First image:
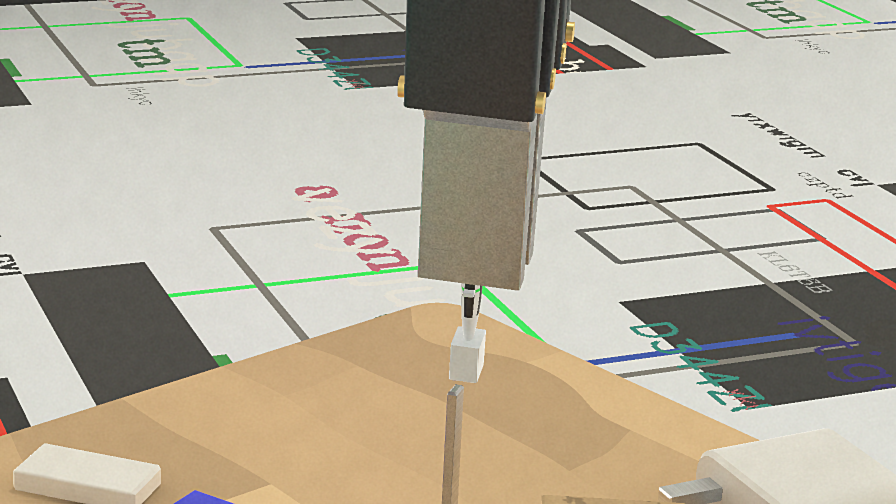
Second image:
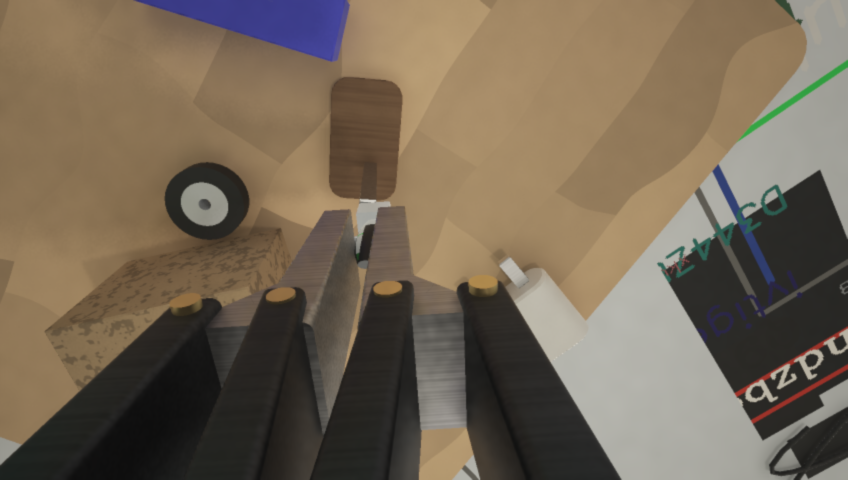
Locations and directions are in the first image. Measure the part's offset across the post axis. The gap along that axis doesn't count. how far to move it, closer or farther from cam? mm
closer, 2.0 mm
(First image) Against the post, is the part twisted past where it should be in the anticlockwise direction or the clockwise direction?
anticlockwise
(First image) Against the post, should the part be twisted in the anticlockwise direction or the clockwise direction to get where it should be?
clockwise
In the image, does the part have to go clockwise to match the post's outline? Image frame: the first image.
Yes.
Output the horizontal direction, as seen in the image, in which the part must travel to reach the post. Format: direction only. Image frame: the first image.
left
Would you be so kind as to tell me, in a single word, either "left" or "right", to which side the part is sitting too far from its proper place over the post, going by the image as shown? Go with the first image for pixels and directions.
right
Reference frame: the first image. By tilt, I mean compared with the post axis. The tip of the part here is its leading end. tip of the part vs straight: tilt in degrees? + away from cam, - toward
+4°
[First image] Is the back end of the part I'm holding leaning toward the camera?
Yes.
